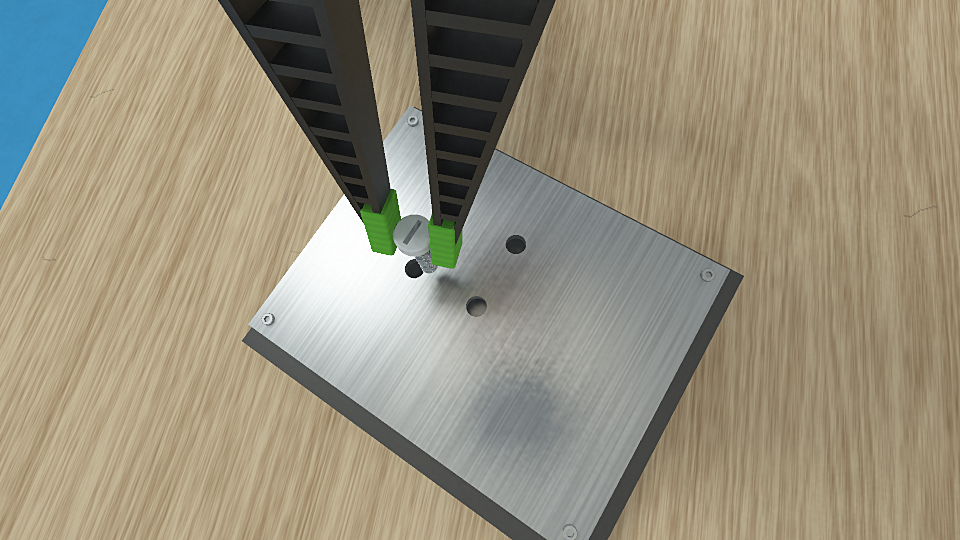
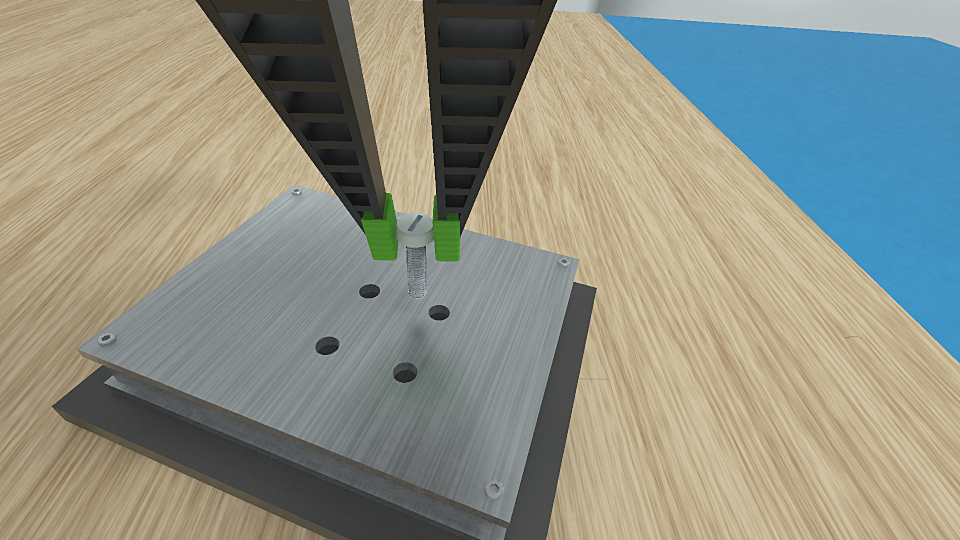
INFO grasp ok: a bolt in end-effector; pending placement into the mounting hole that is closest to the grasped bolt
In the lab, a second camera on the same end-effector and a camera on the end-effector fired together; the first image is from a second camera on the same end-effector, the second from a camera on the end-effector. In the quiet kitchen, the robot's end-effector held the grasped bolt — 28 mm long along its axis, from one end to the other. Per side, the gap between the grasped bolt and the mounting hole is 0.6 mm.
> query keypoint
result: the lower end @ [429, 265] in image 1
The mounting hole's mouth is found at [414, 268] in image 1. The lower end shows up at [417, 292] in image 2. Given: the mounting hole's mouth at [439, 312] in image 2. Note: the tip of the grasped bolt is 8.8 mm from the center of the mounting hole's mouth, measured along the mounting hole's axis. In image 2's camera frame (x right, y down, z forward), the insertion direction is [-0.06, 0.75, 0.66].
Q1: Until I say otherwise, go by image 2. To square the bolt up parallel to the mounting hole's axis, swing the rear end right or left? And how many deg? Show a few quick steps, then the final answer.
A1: Lower end at [417, 292]
20 mm back along its center line: [416, 245]
If it were straight, that would be at [416, 243]
The difference has a component of 0.5 px left
At about 3.44 px/mm, that's 0.5 / 3.44 = 0.1 mm
Its rear end leans asin(0.1 / 20) = 0° that way
Answer: 0 degrees

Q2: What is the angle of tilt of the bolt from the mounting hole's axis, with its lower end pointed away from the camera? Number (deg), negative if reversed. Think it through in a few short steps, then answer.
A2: Lower end at [417, 292]
20 mm back along its center line: [416, 245]
If it were straight, that would be at [416, 243]
The difference has a component of 1.9 px toward the camera
At about 2.11 px/mm, that's 1.9 / 2.11 = 0.9 mm
Its rear end leans asin(0.9 / 20) = 3° that way, so its lower end points away from the camera
Answer: 3

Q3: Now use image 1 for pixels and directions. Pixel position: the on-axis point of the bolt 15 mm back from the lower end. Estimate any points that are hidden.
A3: [421, 249]

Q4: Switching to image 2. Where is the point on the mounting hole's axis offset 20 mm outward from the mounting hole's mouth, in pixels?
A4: [440, 267]

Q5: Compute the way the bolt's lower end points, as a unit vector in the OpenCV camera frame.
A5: [-0.06, 0.72, 0.69]

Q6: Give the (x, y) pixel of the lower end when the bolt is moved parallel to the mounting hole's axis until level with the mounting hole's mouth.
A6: [417, 311]

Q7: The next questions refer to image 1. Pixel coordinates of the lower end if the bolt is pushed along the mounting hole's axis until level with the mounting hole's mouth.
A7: [433, 272]

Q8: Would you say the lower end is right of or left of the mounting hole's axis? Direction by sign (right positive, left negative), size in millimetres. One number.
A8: 7.0

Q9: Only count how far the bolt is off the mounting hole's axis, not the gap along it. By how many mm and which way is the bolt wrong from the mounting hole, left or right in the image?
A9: 7.0 mm right
